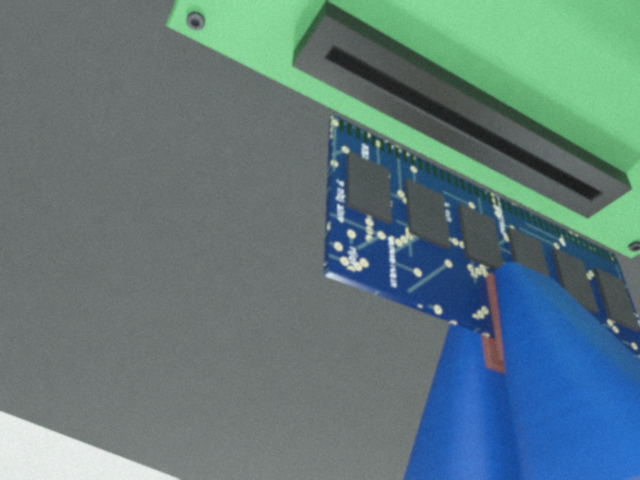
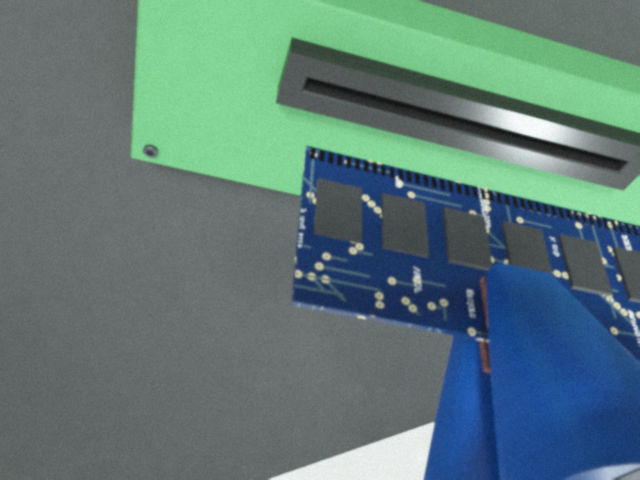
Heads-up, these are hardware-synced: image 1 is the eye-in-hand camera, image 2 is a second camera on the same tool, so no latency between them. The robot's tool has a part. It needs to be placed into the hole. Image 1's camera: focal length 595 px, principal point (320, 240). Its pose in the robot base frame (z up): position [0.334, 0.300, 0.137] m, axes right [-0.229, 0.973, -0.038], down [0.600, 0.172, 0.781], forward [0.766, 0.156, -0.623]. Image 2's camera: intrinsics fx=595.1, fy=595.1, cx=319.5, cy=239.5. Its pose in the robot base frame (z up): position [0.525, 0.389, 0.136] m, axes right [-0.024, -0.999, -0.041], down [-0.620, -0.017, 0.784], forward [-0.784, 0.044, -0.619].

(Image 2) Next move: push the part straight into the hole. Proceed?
Yes. It's lined up and straight, so push it straight in.
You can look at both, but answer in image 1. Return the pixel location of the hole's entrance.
(477, 133)
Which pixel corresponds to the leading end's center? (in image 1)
(488, 194)
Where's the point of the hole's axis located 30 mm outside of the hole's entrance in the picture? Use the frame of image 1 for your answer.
(494, 223)
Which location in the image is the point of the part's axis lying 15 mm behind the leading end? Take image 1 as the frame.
(498, 244)
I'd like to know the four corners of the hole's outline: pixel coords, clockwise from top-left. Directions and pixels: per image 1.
(334, 46), (601, 193), (590, 201), (325, 59)
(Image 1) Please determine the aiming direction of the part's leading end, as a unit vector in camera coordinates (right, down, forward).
[0.03, -0.78, 0.63]
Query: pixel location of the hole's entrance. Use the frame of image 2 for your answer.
(473, 128)
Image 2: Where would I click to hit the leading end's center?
(484, 190)
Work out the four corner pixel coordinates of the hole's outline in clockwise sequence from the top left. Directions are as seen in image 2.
(307, 78), (629, 162), (619, 172), (303, 91)
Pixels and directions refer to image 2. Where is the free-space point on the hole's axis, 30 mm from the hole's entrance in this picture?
(489, 219)
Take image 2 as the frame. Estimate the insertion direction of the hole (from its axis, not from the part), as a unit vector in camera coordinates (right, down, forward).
[0.04, -0.78, 0.62]
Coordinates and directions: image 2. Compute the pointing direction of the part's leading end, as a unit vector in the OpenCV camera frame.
[0.04, -0.79, 0.61]
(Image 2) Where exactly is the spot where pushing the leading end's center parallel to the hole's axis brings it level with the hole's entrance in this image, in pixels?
(474, 128)
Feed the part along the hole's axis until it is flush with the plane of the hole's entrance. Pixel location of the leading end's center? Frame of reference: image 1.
(477, 133)
